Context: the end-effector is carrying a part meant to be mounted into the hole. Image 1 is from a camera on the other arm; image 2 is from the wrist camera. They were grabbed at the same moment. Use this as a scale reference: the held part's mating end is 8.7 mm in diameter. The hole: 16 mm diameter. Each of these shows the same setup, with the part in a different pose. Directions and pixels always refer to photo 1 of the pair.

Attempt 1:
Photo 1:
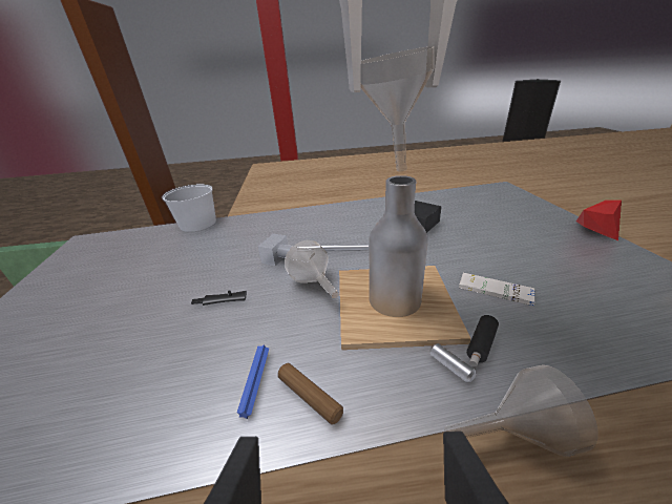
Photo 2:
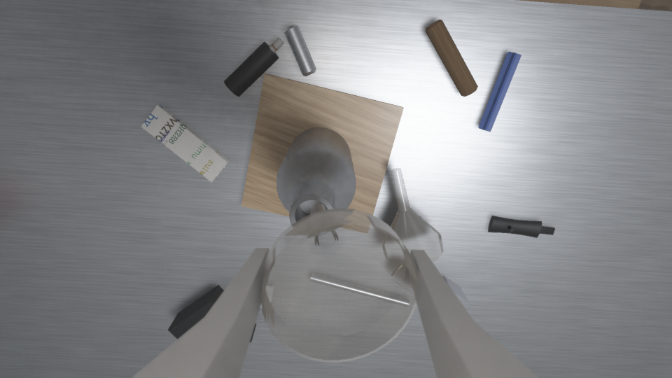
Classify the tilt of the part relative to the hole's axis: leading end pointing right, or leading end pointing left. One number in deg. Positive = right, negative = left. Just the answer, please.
7
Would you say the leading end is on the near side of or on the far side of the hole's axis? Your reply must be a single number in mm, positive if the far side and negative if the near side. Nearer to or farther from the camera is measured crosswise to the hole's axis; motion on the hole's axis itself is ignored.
-7.3
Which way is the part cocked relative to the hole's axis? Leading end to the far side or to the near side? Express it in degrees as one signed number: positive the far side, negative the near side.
4
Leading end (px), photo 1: [401, 169]
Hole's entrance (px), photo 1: [400, 180]

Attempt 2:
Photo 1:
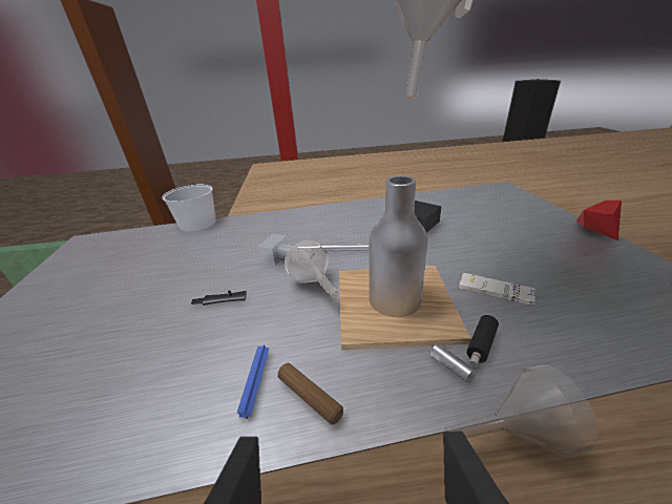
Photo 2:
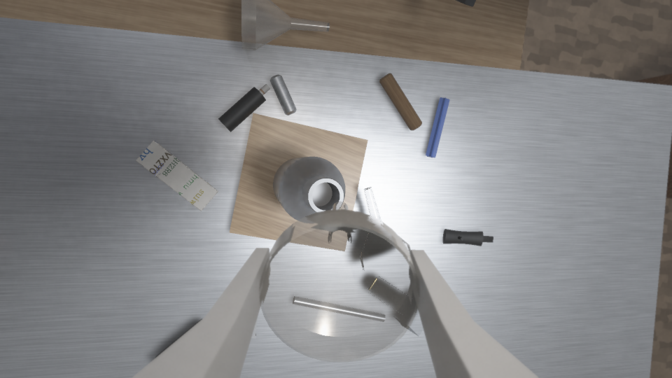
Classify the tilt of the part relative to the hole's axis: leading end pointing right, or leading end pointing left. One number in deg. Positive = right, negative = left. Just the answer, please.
-6
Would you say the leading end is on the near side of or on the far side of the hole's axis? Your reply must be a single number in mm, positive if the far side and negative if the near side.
2.3
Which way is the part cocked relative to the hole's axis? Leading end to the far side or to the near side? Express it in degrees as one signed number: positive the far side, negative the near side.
-19
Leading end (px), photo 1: [410, 98]
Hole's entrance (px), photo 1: [400, 180]

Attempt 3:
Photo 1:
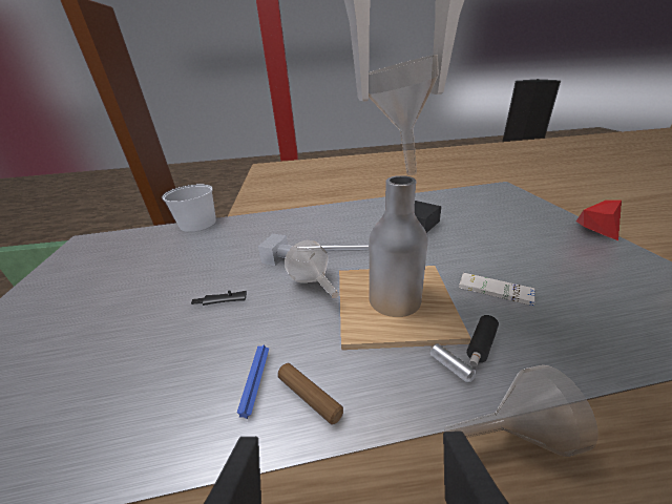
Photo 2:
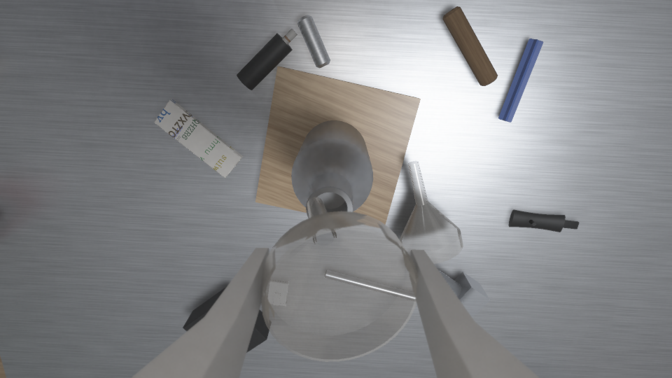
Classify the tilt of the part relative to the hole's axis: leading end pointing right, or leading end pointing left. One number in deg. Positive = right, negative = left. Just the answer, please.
10
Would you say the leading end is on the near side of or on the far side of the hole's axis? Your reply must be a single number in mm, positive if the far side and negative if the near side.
-1.3
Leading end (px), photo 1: [411, 173]
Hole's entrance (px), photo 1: [400, 180]

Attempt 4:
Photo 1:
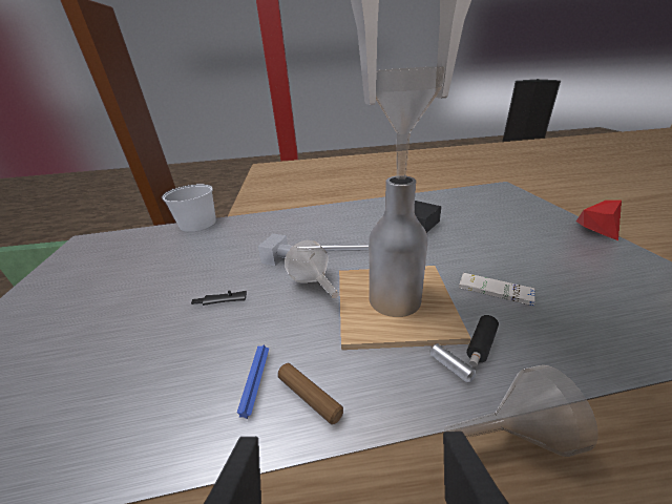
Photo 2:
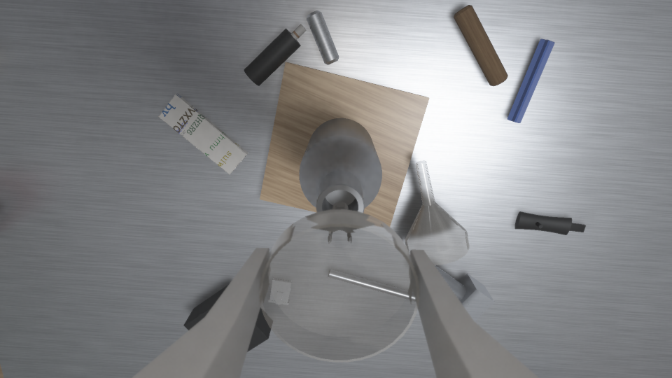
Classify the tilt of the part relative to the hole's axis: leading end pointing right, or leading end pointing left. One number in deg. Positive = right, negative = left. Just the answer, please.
0
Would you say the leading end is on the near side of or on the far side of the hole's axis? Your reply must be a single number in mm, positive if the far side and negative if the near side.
0.0
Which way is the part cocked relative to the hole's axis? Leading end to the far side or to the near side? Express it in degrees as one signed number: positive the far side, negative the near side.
0
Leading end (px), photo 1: [401, 177]
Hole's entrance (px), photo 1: [400, 180]
